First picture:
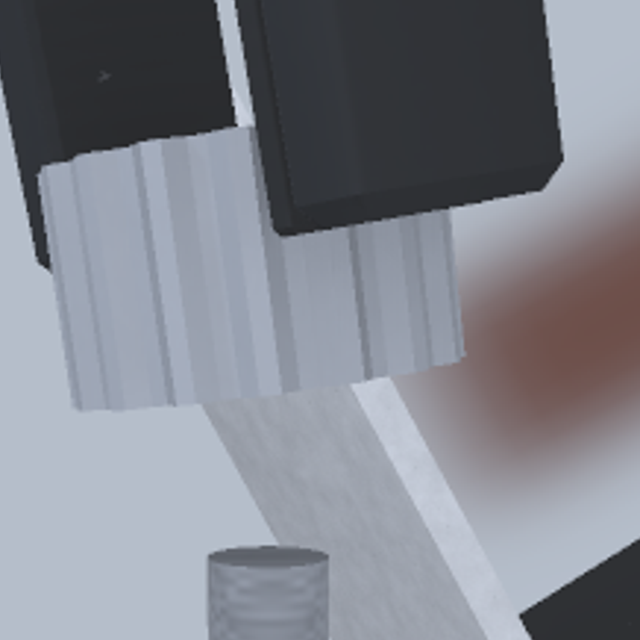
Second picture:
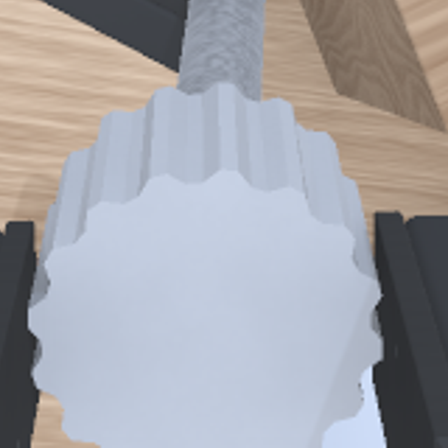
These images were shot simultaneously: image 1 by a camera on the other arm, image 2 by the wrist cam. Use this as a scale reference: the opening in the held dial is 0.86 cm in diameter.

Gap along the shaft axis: 11.7 mm
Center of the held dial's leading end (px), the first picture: (268, 381)
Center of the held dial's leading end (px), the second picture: (205, 228)

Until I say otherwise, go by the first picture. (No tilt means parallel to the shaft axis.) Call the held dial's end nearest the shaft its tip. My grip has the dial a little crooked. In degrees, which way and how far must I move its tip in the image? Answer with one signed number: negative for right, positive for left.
7.3°

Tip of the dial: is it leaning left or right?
Right.
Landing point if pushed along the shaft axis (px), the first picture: (268, 556)
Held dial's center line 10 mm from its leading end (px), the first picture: (248, 227)
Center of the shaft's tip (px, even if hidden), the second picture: (213, 149)
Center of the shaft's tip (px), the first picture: (268, 556)

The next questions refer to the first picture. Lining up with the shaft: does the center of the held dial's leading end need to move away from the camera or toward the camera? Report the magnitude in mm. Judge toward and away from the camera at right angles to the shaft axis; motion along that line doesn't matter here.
0.0 mm
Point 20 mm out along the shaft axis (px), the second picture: (199, 294)
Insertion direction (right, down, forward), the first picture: [0.00, 0.98, 0.19]
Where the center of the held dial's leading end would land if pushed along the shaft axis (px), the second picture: (213, 149)

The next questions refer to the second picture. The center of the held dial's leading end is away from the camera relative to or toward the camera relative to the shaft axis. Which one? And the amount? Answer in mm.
0.0 mm

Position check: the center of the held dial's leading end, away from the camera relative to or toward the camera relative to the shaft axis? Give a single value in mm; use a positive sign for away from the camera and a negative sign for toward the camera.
0.0
